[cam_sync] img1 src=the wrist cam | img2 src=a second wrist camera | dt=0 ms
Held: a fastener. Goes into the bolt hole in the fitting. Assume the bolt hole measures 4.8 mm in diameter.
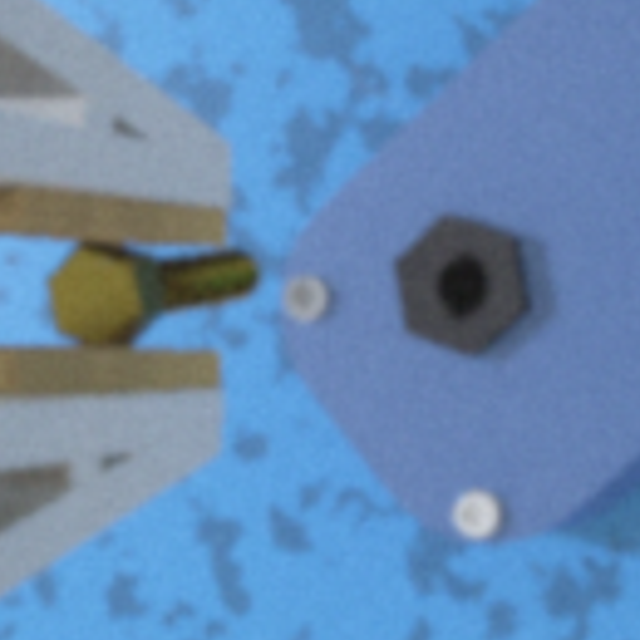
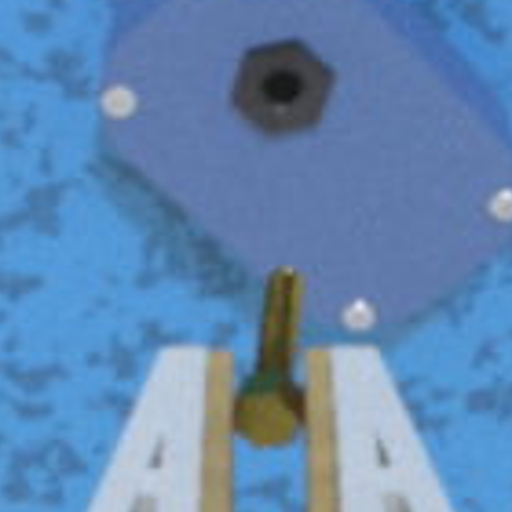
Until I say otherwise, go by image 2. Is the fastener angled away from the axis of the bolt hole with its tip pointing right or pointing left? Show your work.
Tip at (285, 282)
20 mm back along its center line: (269, 405)
If it were straight, that would be at (288, 401)
The difference has a component of 19.3 px left
At about 10.89 px/mm, that's 19.3 / 10.89 = 1.8 mm
Its back end leans asin(1.8 / 20) = 5° that way, so its tip points right
So: Right

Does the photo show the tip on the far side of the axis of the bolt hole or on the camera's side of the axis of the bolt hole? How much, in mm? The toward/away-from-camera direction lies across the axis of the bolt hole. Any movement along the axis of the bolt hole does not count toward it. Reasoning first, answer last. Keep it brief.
Image 2: tip at (285, 282), bolt hole at (282, 91)
Image 1: tip at (236, 274), bolt hole at (457, 285)
Let g be the gap along the axis, d the offset away from image 2's camera, and s the offset to the right in image 2
s ≈ -0.2 mm
In image 2 it looks 19.4 mm out along the axis: 0.45 g + 0.89 d = 19.4
In image 1 it looks 15.8 mm out along the axis: 0.34 g - 0.94 d + 0.04 s = 15.8
Solving: g = 44.5 mm, d = -0.7 mm
So: Camera's side, 0.7 mm
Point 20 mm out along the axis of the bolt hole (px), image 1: (373, 280)
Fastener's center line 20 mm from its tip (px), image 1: (109, 294)
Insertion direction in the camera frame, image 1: [0.41, 0.06, 0.91]
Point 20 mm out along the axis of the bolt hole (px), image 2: (284, 170)
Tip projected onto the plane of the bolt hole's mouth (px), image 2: (281, 86)
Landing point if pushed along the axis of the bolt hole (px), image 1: (450, 286)

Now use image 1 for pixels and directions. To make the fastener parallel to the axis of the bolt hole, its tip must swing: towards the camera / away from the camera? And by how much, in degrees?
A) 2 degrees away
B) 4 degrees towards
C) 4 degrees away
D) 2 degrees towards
D

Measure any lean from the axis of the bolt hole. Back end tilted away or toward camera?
toward
